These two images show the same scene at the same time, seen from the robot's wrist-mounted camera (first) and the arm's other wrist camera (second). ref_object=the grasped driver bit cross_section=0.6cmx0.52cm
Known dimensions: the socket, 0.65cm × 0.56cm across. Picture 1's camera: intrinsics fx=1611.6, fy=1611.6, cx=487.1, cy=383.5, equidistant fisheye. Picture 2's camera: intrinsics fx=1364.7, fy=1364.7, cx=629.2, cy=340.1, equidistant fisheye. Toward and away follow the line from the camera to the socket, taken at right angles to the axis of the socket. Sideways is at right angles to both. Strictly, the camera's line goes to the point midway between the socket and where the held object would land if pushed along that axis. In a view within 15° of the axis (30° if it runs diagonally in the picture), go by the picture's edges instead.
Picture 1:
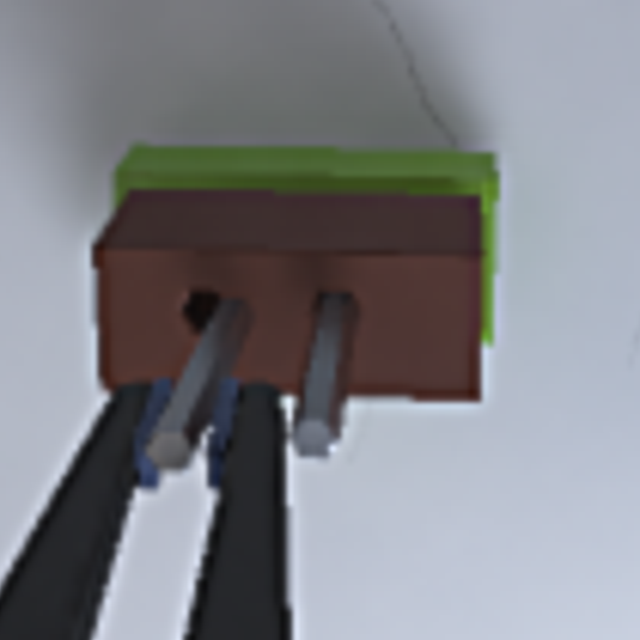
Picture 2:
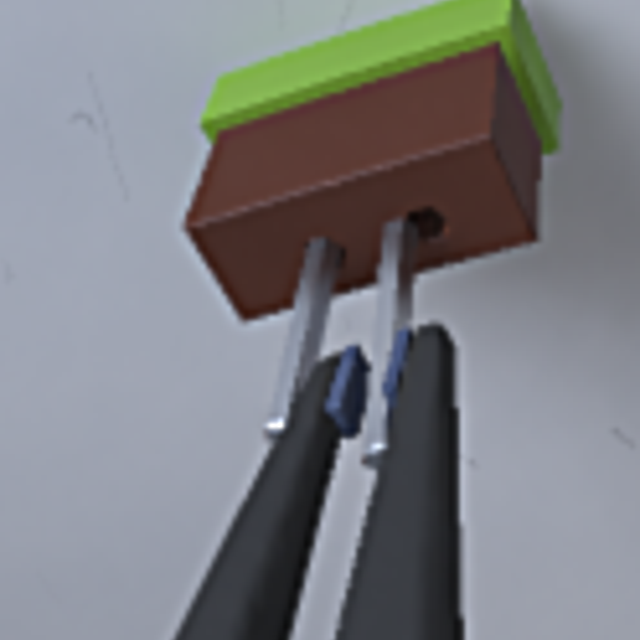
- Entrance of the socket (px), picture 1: (204, 310)
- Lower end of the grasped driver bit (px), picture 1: (234, 315)
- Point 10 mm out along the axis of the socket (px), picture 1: (193, 337)
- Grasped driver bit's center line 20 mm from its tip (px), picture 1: (210, 365)
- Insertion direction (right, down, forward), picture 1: [-0.03, -0.39, 0.92]
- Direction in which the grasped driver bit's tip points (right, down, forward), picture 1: [0.00, -0.35, 0.94]
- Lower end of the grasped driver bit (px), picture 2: (401, 231)
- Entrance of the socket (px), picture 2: (427, 225)
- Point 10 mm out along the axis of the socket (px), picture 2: (421, 266)
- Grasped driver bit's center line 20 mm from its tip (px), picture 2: (393, 318)
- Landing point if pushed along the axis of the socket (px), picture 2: (401, 230)
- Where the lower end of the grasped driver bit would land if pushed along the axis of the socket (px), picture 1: (235, 315)
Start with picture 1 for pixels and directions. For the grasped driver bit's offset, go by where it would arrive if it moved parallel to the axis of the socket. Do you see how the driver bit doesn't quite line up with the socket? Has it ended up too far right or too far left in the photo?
It's ended up too far right.
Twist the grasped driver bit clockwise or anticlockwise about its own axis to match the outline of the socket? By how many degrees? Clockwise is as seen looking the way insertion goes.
Hard to tell from this view: somewhere between 28° clockwise and 7° anticlockwise. A closer look or another angle would help.
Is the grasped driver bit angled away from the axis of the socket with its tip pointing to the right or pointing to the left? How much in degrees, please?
Right, 2°
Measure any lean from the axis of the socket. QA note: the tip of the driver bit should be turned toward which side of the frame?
Left
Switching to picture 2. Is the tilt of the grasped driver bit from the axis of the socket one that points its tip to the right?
No
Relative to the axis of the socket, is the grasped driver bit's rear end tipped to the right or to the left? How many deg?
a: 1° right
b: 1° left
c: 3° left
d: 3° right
d
